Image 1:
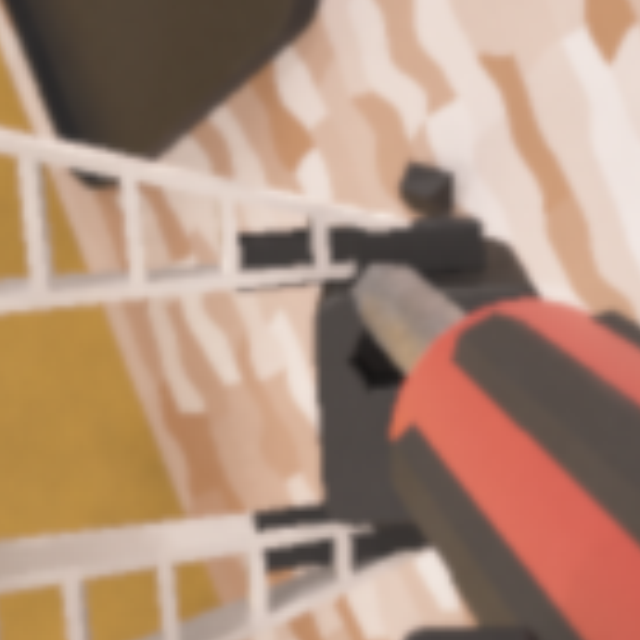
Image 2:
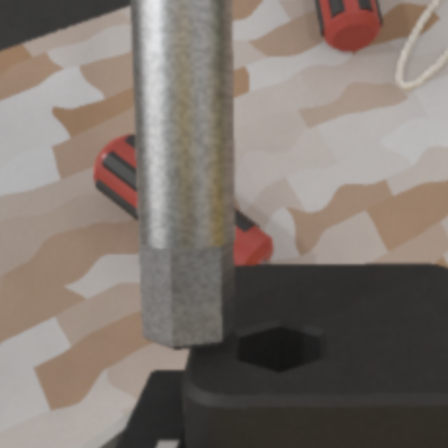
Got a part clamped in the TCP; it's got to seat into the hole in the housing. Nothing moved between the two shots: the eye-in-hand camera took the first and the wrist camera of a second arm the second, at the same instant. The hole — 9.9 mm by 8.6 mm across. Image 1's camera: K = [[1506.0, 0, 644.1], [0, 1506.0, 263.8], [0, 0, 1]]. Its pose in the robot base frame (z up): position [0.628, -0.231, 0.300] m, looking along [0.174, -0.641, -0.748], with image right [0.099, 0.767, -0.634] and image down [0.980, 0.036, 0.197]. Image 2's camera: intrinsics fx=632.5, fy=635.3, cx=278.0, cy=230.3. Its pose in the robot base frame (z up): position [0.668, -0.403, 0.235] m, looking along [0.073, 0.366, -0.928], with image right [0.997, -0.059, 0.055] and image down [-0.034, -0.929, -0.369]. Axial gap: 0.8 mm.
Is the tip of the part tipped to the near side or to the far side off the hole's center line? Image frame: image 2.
Near side
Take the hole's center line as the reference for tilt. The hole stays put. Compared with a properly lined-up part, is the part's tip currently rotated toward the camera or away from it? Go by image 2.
The tip is rotated 10° toward the camera.
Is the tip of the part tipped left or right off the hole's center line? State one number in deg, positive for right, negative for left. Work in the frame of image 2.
-1
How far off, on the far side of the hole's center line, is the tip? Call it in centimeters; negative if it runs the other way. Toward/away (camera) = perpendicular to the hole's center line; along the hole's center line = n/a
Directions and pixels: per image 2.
0.08
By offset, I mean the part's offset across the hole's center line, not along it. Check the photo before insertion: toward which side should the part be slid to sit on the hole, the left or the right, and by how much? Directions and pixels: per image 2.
The right, 9.1 mm
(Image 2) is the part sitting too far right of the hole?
no
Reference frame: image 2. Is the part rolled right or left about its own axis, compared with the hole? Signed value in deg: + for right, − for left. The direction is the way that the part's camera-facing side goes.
-12
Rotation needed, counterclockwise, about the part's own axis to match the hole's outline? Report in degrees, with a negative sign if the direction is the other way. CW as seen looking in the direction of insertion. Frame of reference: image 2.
12
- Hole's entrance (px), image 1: [388, 359]
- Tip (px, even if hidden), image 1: [384, 294]
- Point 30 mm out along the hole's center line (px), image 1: [389, 414]
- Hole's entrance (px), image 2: [279, 343]
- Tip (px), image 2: [189, 336]
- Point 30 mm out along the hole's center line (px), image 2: [276, 37]
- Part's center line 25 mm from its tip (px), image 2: [184, 85]
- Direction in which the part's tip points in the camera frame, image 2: [0.00, 0.99, 0.16]
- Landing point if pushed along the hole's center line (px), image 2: [190, 344]
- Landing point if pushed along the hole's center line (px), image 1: [384, 293]
